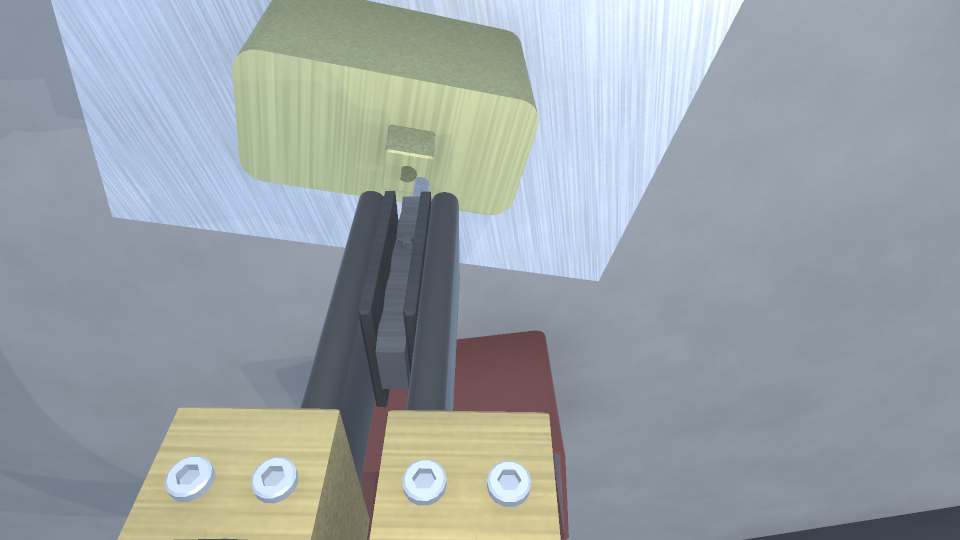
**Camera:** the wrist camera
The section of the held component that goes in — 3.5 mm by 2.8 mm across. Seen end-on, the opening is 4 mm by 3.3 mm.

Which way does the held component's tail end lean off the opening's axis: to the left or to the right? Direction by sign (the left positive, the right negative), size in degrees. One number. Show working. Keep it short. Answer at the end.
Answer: Leading end at (421, 184)
30 mm back along its center line: (405, 289)
If it were straight, that would be at (415, 291)
The difference has a component of 10.3 px to the left
At about 6.19 px/mm, that's 10.3 / 6.19 = 1.7 mm
Its tail end leans asin(1.7 / 30) = 3° that way, so its leading end points to the right
=> +3
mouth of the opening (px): (407, 174)
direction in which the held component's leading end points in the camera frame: [0.01, -0.68, 0.73]
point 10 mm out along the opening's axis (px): (404, 203)
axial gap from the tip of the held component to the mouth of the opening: 3.5 mm
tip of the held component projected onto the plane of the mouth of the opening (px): (421, 174)
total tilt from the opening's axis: 3 deg
